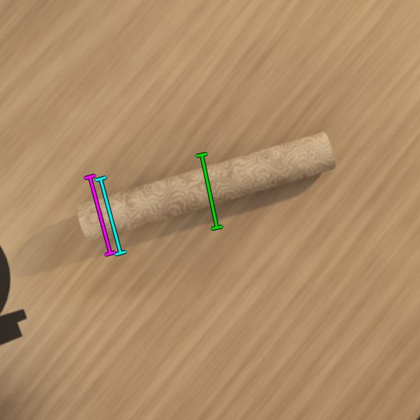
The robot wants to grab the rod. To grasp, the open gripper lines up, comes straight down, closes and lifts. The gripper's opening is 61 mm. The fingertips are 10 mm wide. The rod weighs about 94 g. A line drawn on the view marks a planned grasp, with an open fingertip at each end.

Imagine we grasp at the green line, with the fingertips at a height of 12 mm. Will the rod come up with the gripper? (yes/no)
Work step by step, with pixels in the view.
Open fingertips: (201, 154) and (216, 227)
Way in: clear.
The fingers overlap it by 20 mm from their tips.
Width at the pads: 31 mm
Once gripped, the pads press on it head-on.
Weight: about 94 g
Center of mass: (208, 186), 1 mm horizontally from the middle of where it's gripped
The pads can hold that.
Answer: yes
